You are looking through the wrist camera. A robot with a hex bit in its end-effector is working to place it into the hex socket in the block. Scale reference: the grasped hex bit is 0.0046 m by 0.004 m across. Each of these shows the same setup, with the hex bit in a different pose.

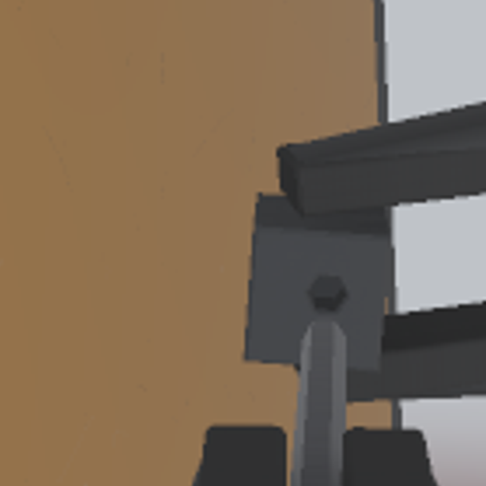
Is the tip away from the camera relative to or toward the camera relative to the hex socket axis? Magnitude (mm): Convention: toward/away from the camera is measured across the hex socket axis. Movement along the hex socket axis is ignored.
3.7 mm toward

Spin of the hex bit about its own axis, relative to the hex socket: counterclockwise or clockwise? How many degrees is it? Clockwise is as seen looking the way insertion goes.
8 degrees counterclockwise

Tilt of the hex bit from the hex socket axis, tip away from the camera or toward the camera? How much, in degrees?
1 degree away
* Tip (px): (324, 337)

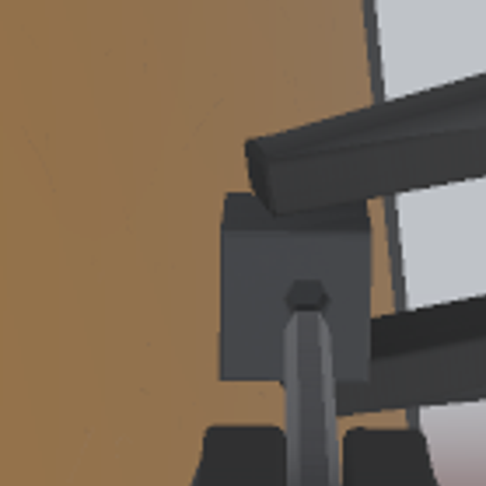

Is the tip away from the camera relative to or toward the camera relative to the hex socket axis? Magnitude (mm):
0.0 mm

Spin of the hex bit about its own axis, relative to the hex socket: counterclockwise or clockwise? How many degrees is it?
0 degrees

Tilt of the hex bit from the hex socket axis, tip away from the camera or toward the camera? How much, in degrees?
0 degrees
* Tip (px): (307, 328)

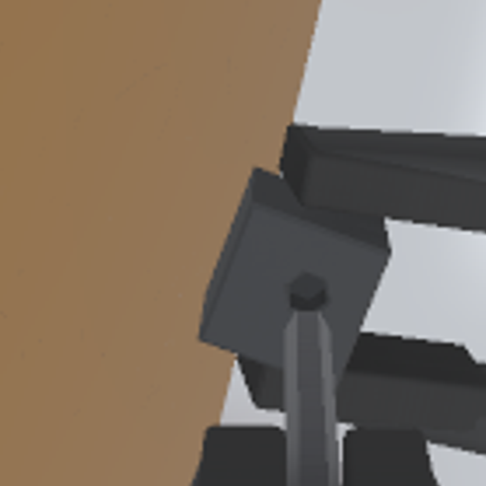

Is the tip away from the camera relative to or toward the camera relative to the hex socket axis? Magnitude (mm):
0.0 mm

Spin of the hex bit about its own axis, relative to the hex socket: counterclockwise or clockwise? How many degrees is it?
21 degrees counterclockwise

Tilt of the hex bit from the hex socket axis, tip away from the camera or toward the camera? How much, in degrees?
0 degrees
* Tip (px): (307, 327)

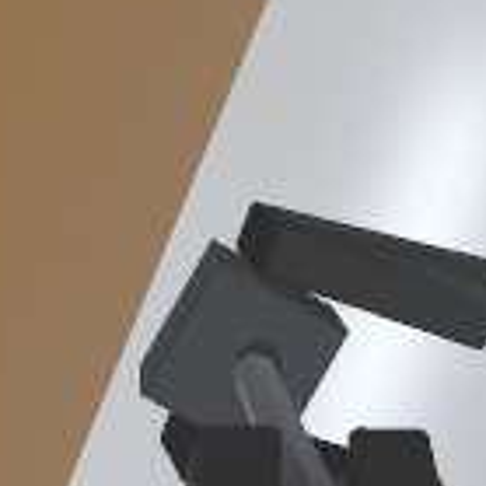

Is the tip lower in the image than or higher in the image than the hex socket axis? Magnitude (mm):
0.5 mm higher

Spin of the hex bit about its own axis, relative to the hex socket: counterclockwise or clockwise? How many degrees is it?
11 degrees counterclockwise

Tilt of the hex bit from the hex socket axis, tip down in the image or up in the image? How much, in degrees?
1 degree up
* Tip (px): (253, 372)

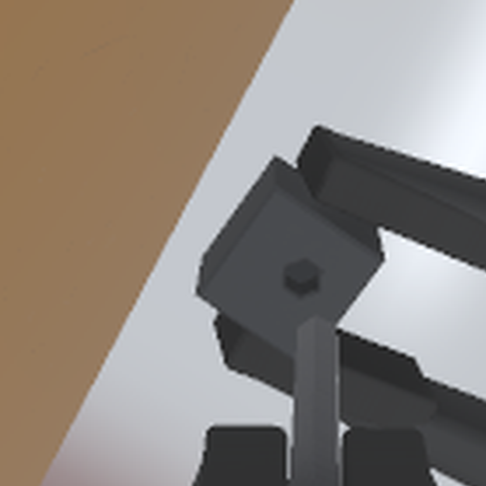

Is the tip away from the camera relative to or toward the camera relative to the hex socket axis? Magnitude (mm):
2.9 mm toward

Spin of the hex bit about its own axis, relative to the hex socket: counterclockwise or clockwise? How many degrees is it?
11 degrees counterclockwise

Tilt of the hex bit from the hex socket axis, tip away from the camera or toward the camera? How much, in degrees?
1 degree away
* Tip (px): (317, 335)

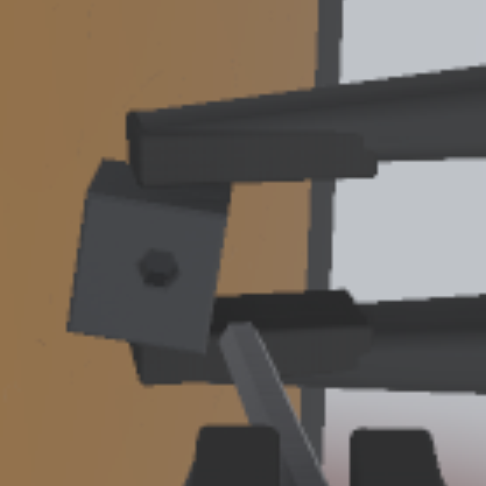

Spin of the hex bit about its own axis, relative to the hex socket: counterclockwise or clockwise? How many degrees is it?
9 degrees counterclockwise

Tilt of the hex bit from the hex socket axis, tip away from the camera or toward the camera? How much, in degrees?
4 degrees away
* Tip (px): (239, 340)

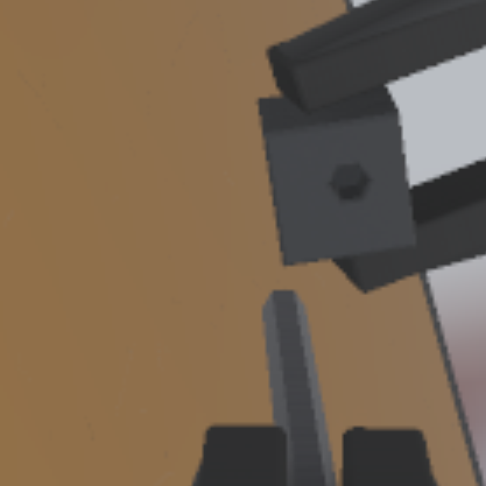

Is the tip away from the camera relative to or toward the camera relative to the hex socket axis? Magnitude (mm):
2.0 mm away

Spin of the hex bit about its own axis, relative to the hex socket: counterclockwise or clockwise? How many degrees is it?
7 degrees clockwise

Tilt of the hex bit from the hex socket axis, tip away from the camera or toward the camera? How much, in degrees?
0 degrees
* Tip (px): (283, 306)
